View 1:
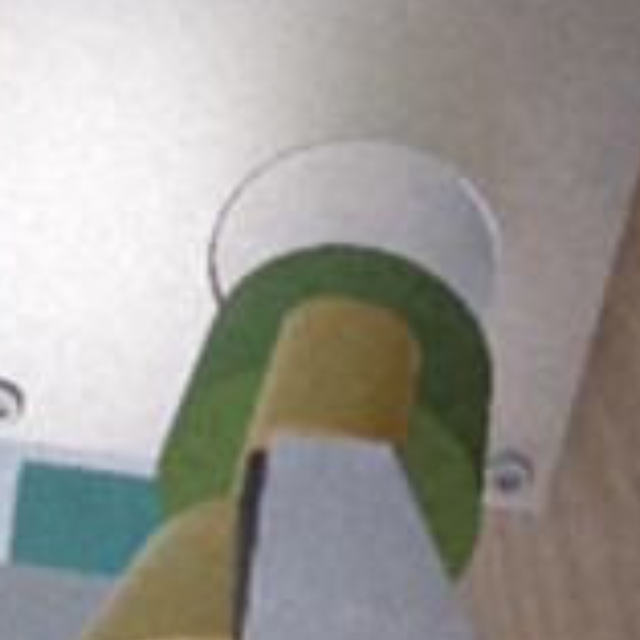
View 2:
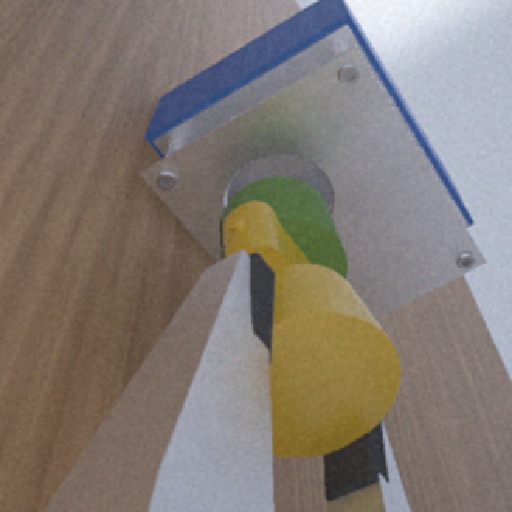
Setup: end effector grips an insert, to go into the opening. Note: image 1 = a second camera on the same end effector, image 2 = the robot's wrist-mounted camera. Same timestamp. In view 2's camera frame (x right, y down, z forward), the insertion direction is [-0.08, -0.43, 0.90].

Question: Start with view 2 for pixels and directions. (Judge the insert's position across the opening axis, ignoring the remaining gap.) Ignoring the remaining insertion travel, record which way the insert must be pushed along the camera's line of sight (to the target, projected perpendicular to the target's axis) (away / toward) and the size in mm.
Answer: Away, 2.5 mm

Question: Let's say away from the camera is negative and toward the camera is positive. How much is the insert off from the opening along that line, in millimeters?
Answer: +2.5 mm

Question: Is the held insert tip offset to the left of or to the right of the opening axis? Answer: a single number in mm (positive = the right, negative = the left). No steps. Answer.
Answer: -1.5

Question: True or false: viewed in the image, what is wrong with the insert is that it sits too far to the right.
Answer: False

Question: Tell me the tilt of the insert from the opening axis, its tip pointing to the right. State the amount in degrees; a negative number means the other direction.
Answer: -6.3

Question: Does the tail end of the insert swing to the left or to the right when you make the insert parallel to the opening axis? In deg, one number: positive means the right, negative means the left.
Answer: -6.3

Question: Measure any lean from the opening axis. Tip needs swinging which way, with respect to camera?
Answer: Toward the camera.

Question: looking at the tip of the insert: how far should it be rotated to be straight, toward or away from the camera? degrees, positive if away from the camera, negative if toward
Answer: -3.7°
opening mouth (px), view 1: (354, 269)
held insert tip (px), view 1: (349, 363)
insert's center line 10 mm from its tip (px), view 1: (336, 417)
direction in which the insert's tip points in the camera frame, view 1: [0.13, -0.42, 0.90]
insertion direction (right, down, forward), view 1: [0.01, -0.44, 0.90]
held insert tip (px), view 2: (275, 223)
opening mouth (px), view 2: (280, 202)
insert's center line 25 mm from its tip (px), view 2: (286, 275)
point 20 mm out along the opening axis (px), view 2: (280, 242)
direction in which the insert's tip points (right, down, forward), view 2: [-0.19, -0.36, 0.91]
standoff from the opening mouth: 14.5 mm
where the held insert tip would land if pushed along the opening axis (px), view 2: (274, 195)
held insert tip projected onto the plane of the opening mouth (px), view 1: (350, 291)

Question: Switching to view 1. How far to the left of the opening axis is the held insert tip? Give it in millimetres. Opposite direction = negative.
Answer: 0.5

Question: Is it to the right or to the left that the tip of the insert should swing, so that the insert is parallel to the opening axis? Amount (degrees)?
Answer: 7.2° left

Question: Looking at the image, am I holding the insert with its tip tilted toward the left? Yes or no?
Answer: No
